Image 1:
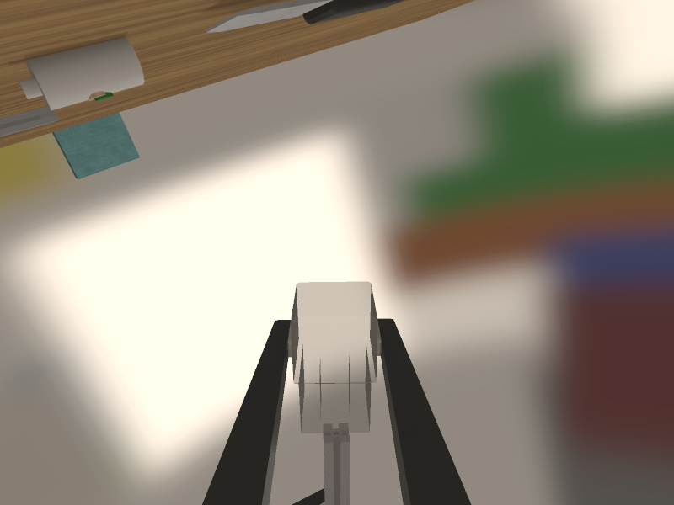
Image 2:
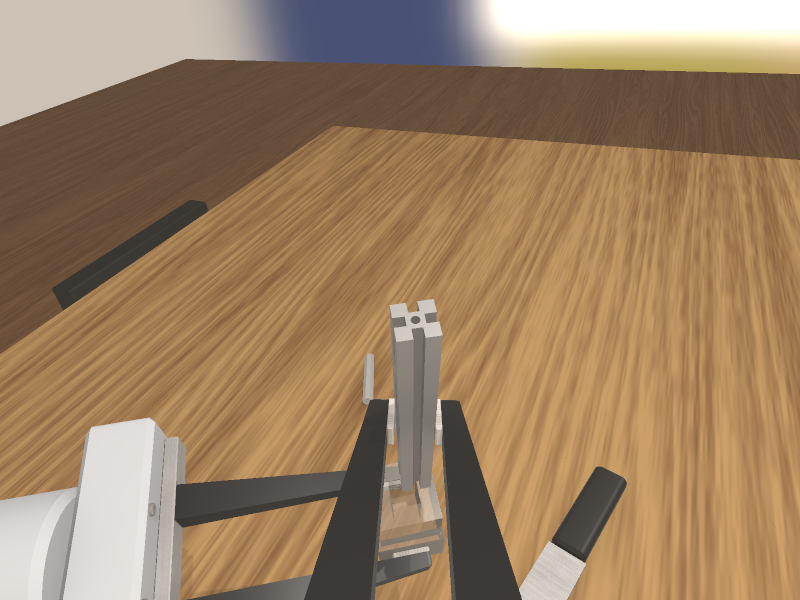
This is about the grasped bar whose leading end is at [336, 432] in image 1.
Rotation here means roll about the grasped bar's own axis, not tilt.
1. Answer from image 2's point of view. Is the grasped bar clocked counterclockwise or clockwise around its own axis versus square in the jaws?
counterclockwise
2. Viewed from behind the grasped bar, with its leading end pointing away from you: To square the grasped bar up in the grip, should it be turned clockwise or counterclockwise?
clockwise
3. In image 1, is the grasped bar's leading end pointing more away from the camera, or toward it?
toward
